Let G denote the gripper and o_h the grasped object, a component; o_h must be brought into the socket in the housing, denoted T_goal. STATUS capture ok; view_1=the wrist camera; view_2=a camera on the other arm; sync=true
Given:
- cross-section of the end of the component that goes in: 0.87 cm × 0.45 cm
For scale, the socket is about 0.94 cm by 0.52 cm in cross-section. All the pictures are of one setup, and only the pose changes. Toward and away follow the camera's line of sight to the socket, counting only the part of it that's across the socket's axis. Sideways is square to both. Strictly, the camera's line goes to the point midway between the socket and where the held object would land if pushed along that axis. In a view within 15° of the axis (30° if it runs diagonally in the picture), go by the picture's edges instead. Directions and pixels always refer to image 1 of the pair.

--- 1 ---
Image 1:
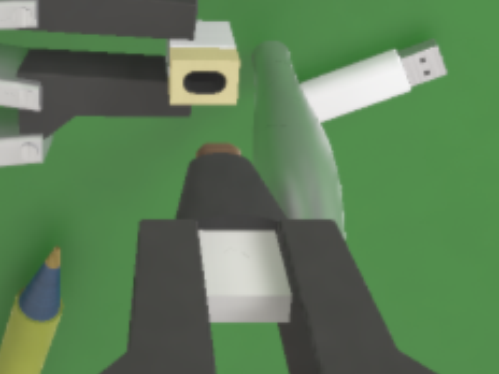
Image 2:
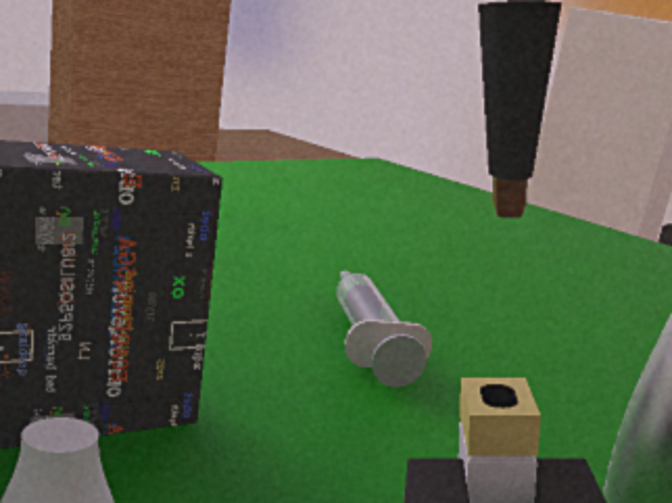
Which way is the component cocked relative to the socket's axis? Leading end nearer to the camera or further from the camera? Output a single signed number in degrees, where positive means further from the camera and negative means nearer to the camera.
0
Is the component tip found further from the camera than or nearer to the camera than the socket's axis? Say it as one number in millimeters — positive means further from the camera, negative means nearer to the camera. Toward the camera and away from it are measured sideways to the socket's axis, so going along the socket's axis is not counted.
0
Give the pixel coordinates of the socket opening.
[204, 82]

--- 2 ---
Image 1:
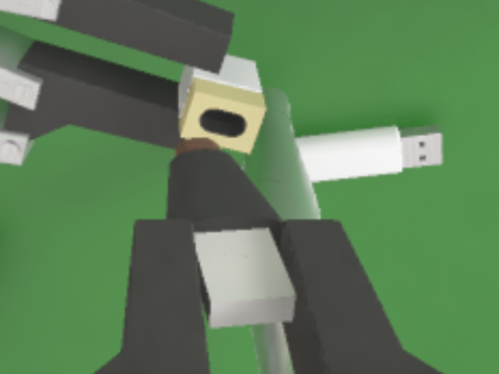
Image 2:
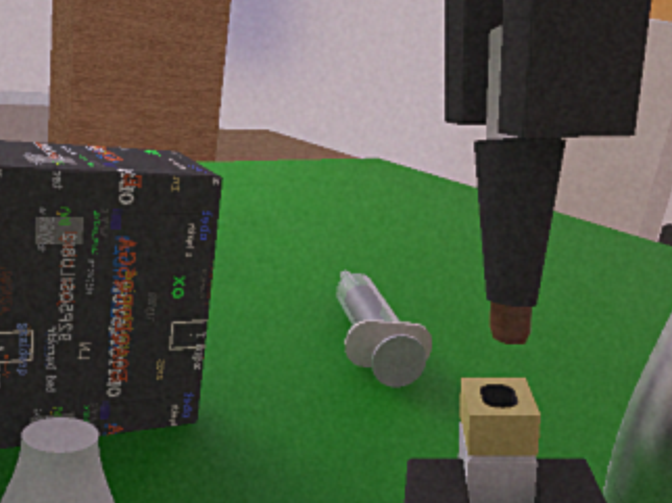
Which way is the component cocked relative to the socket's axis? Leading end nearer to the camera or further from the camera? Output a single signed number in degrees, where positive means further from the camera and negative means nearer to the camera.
-4
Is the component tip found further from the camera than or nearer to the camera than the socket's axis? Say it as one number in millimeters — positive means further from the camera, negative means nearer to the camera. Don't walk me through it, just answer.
-2
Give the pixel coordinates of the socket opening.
[222, 123]

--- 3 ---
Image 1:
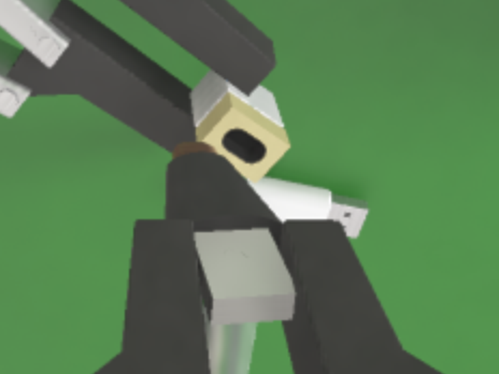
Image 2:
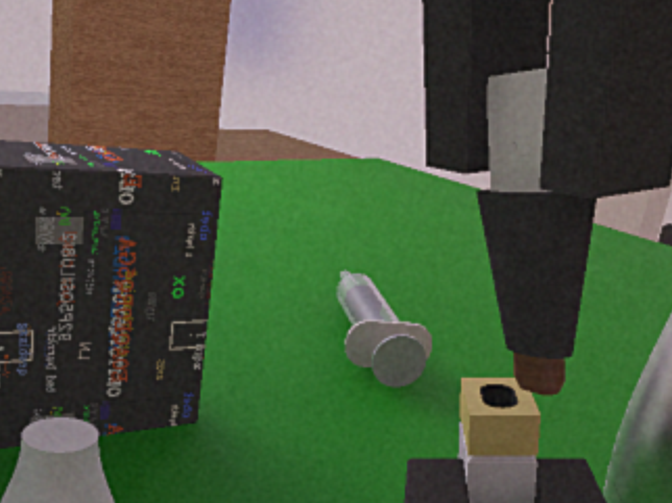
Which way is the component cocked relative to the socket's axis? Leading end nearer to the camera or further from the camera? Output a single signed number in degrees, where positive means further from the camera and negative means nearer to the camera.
-2
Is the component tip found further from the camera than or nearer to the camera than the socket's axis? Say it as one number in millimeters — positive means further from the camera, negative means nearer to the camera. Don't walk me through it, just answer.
-5
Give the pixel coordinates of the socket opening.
[244, 146]

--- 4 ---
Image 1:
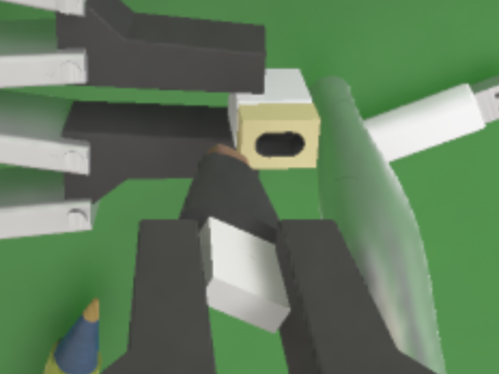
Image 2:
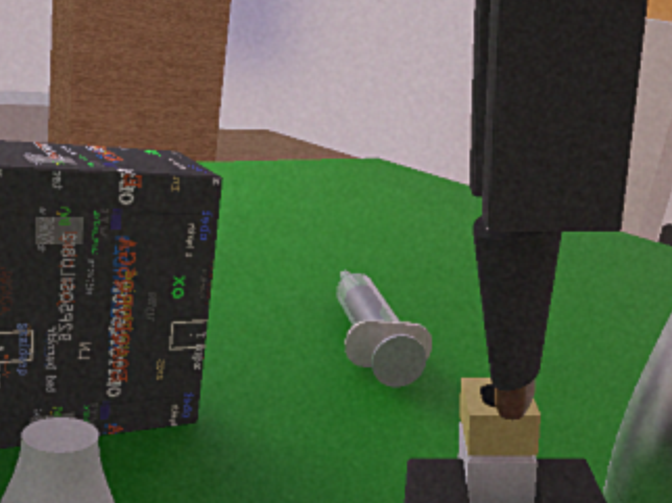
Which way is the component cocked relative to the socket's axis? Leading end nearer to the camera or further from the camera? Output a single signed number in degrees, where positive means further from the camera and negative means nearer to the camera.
3
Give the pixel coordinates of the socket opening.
[279, 144]

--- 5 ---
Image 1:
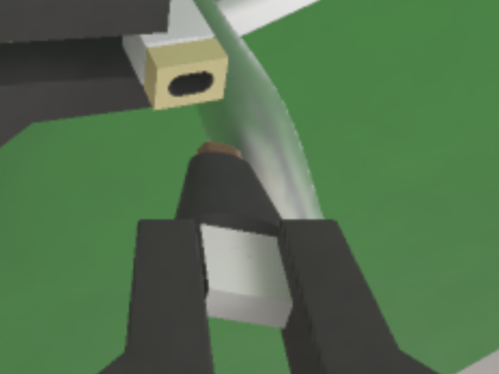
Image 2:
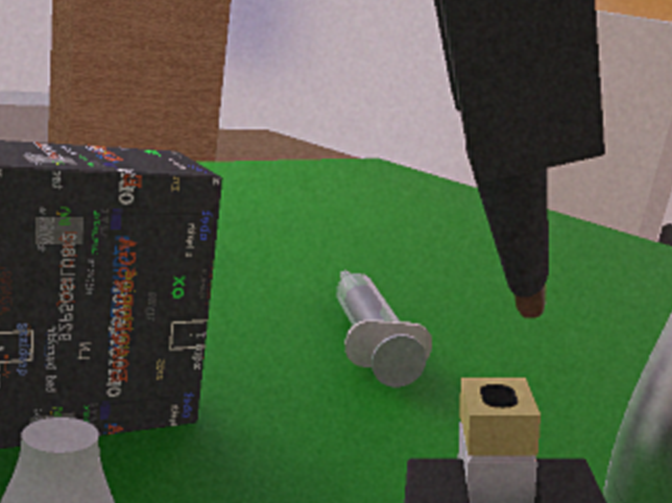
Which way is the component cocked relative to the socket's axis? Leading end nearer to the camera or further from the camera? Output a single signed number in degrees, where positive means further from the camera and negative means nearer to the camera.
20
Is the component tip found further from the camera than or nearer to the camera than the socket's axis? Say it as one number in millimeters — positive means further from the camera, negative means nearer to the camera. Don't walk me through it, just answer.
4
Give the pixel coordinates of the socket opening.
[191, 84]

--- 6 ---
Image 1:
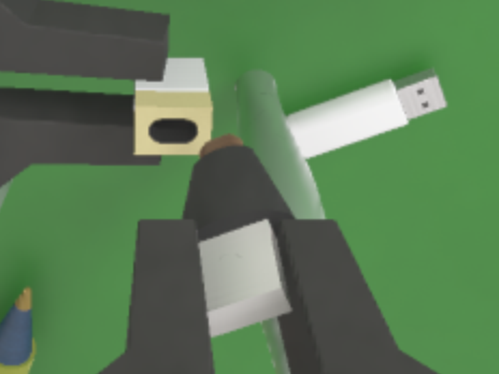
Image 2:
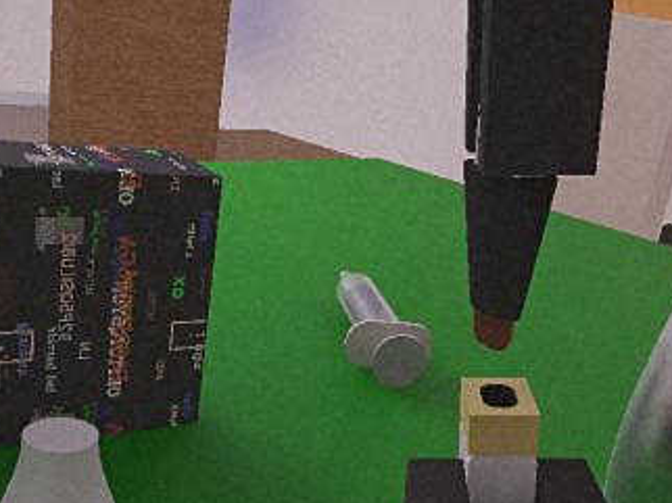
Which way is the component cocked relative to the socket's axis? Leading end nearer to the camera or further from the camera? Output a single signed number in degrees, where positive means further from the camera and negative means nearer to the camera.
-3
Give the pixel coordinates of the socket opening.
[173, 131]
